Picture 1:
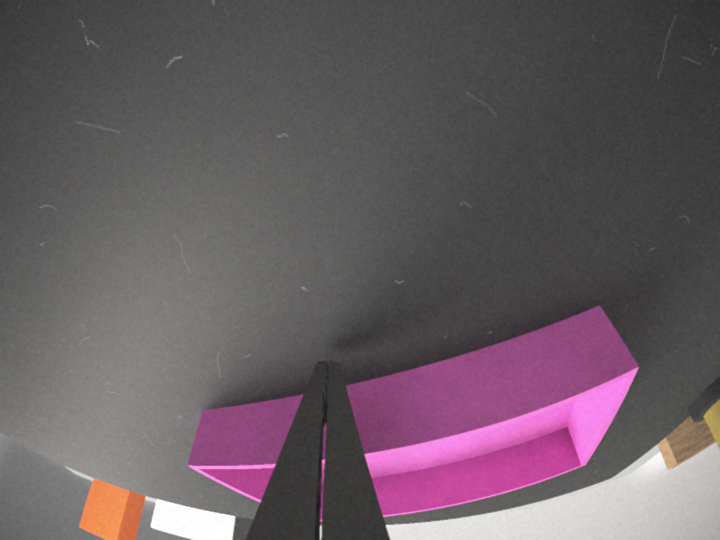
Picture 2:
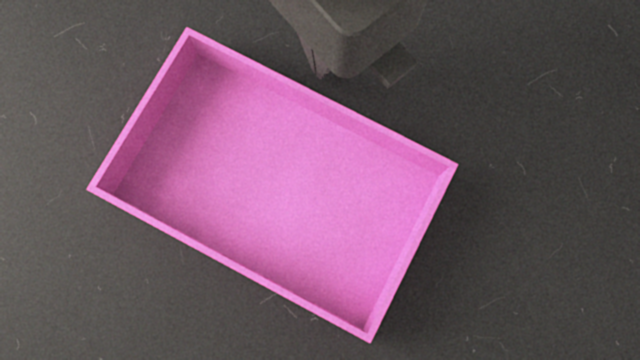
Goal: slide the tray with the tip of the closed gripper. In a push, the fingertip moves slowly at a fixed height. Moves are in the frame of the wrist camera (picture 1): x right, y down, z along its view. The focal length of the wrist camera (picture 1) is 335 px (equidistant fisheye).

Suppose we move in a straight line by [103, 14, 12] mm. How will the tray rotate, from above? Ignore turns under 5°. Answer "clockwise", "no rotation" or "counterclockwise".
clockwise
